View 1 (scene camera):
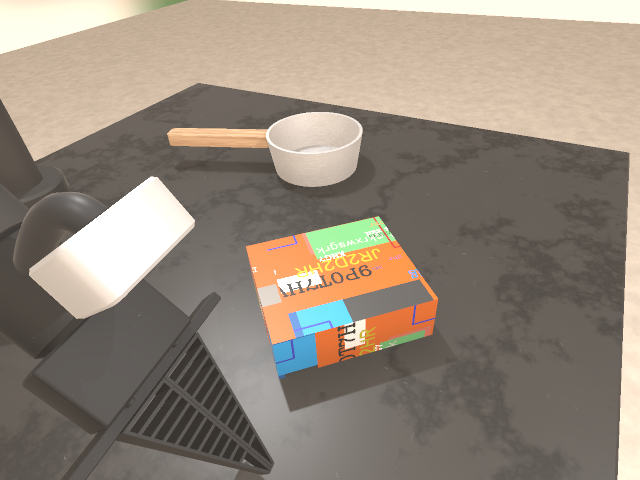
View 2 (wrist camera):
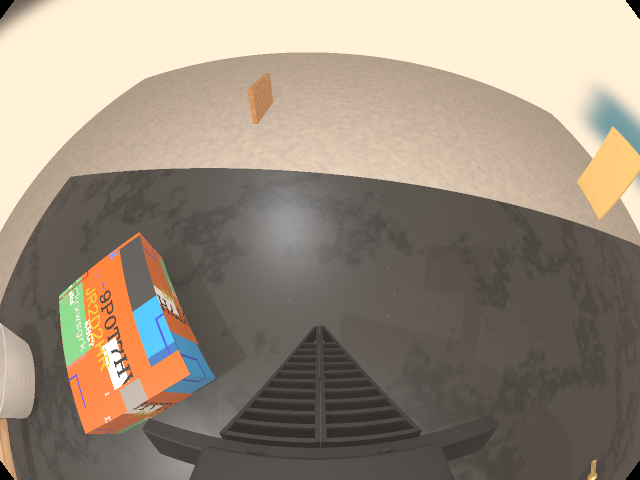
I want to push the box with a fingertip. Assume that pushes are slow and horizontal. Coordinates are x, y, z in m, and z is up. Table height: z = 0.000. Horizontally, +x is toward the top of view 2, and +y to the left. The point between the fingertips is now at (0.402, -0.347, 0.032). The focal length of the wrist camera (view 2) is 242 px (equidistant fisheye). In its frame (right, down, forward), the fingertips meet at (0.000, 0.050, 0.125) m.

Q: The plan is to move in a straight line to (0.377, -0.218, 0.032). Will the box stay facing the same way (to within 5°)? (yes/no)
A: no

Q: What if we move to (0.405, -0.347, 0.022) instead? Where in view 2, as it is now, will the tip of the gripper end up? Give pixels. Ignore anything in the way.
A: (319, 330)

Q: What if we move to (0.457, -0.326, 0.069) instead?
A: (280, 208)

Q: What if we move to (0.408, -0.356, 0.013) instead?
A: (334, 329)
